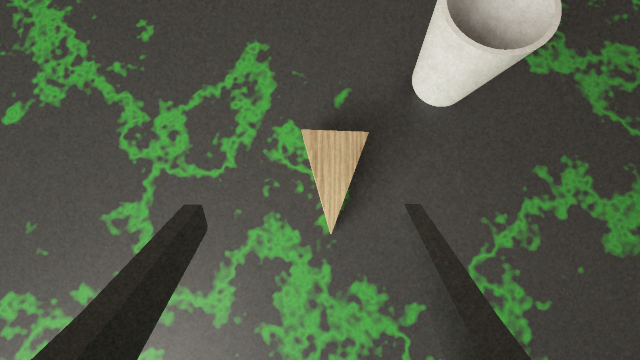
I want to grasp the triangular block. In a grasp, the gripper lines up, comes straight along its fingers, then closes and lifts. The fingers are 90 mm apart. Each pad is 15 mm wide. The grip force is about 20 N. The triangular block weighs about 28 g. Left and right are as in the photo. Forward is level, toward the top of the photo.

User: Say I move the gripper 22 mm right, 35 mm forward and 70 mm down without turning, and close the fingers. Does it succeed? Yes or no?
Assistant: Yes

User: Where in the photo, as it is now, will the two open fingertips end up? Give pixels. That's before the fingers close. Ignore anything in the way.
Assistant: [279, 173] and [401, 172]

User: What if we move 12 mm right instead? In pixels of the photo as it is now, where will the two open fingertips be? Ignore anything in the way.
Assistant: [229, 215] and [426, 215]

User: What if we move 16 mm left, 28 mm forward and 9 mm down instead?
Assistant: [186, 162] and [361, 161]
